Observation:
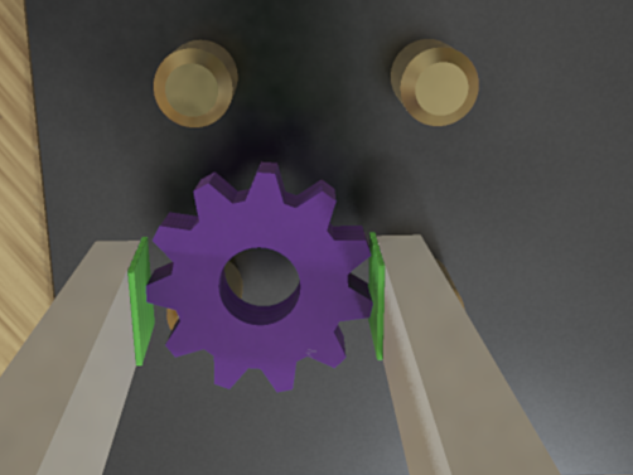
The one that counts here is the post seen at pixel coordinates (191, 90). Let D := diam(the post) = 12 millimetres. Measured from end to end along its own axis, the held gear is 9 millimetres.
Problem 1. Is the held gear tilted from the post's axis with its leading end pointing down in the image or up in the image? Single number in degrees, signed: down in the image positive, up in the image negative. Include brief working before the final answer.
Leading end at x=262, y=269
10 mm back along its center line: x=259, y=288
If it were straight, that would be at x=260, y=292
The difference has a component of 4.0 px up in the image
At about 6.26 px/mm, that's 4.0 / 6.26 = 0.6 mm
Its rear end leans asin(0.6 / 10) = 3° that way, so its leading end points down in the image
So: 3
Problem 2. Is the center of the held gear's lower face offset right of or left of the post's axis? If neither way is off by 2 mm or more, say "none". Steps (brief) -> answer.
Leading end at x=262, y=269, post at x=191, y=90
Gap along the axis ≈ 1.3 mm
Pushed straight on, it lands at x=263, y=266
Its miss has a component of 66.7 px right
Scale that way ≈ 6.41 px/mm
Offset = 66.7 / 6.41 = 10.4 mm
So: Right
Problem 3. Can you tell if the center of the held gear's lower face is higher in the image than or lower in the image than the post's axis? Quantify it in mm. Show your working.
Leading end at x=262, y=269, post at x=191, y=90
Gap along the axis ≈ 1.3 mm
Pushed straight on, it lands at x=263, y=266
Its miss has a component of 176.1 px down in the image
Scale that way ≈ 6.23 px/mm
Offset = 176.1 / 6.23 = 28.3 mm
So: Lower, 28.3 mm
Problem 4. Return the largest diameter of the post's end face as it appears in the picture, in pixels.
54 px
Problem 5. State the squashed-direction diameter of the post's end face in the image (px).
52 px
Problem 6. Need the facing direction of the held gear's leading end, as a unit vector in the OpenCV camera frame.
[0.01, -0.26, 0.97]
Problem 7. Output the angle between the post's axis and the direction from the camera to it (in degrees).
11°
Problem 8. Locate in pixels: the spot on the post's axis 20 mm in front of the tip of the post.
x=174, y=113
